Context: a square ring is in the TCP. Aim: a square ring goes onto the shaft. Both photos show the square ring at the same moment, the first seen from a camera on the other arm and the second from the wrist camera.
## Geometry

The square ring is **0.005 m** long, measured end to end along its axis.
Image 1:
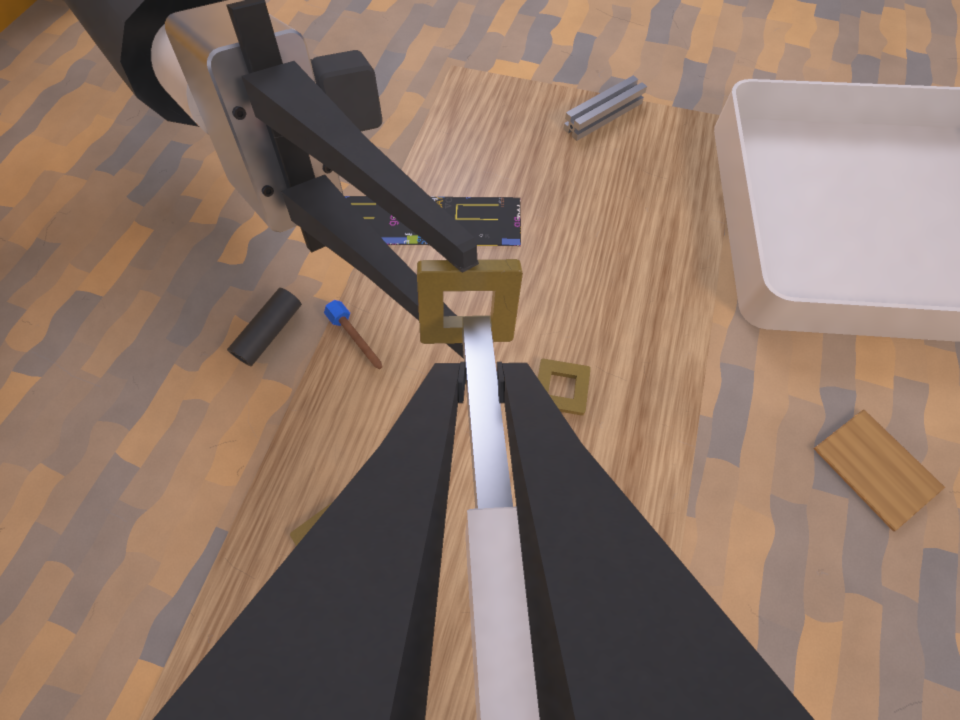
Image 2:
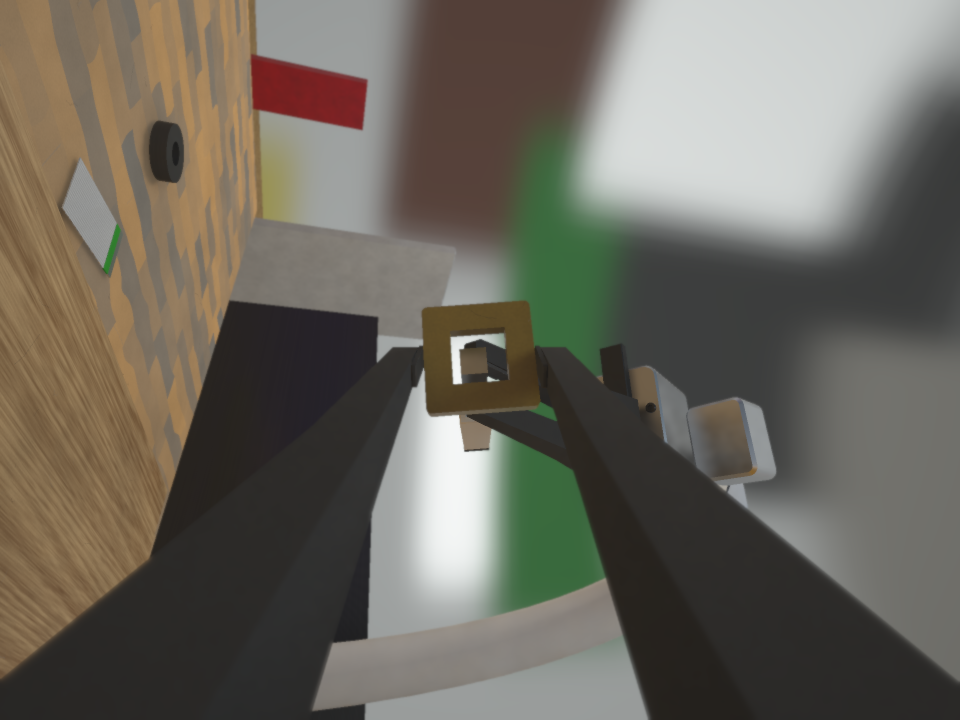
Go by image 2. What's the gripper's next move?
It's lined up and straight, so slide it straight on.

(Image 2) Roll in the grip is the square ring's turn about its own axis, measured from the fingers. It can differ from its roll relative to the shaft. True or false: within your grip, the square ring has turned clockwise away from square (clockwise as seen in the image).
False

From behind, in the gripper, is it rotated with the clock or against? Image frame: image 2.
against
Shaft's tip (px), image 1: (475, 325)
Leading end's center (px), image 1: (468, 309)
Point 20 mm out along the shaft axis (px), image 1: (470, 279)
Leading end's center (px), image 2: (479, 360)
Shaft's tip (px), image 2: (473, 360)
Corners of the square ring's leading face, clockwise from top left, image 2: (423, 314), (527, 307), (538, 409), (428, 417)
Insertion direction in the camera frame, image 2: [0.00, 0.31, 0.95]
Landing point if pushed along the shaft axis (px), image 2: (479, 366)
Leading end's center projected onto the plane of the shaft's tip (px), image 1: (469, 322)
